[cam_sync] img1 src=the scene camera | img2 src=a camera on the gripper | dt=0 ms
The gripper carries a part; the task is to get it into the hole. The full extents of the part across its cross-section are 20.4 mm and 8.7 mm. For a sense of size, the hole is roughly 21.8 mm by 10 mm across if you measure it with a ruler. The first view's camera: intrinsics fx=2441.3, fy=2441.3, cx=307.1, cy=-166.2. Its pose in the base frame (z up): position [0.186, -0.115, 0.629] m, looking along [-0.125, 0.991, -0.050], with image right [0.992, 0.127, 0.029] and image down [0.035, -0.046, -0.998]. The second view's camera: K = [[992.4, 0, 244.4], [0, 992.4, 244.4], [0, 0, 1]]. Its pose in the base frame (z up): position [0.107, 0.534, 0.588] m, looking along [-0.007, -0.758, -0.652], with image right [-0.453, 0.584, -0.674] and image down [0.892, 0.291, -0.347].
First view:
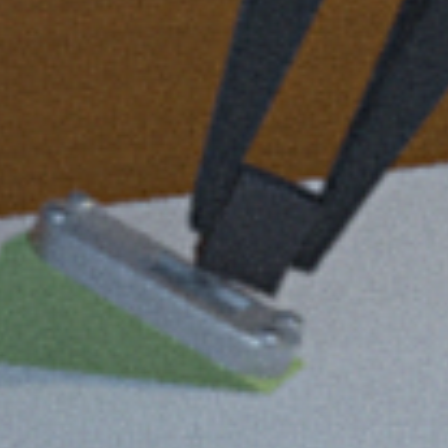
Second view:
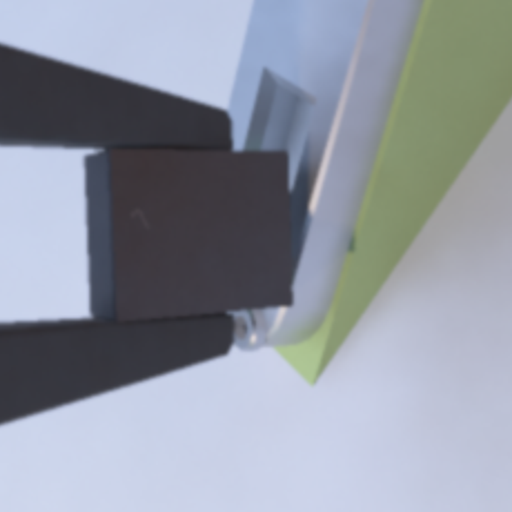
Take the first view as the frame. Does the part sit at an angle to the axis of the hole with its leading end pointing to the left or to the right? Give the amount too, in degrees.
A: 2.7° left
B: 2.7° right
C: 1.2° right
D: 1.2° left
A
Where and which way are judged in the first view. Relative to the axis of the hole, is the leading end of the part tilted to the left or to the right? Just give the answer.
left
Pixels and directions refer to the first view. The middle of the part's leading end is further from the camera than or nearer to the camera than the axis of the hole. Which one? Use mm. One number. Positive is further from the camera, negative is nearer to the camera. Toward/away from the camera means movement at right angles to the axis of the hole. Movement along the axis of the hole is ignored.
8
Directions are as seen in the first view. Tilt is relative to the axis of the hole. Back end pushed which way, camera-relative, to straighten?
Away from the camera.
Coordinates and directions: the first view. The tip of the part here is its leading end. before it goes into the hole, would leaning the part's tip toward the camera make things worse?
no
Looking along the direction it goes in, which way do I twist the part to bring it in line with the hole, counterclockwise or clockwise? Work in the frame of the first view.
Twist it 26.0° clockwise.
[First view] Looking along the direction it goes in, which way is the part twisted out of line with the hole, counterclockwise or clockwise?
It's twisted 26.0° counterclockwise out of line.
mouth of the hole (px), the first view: (195,283)
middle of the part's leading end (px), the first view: (232,274)
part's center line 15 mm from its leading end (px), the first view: (261,220)
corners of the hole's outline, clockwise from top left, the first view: (146,264), (162,255), (243,301), (228,311)
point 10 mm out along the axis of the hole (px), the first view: (212,244)
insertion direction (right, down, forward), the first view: [-0.41, 0.90, 0.17]
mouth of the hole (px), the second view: (266,167)
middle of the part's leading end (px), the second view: (275,228)
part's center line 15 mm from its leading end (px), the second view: (174,232)
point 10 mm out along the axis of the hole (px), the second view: (205,165)
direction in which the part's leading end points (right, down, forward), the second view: [0.87, -0.04, 0.48]
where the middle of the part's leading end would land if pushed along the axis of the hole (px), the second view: (292,228)
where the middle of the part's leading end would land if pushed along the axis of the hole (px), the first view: (227,285)
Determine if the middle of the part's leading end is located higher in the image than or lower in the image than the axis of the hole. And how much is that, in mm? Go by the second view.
8 mm lower
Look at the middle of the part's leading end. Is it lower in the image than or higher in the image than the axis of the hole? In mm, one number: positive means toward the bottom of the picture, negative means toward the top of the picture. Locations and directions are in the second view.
8
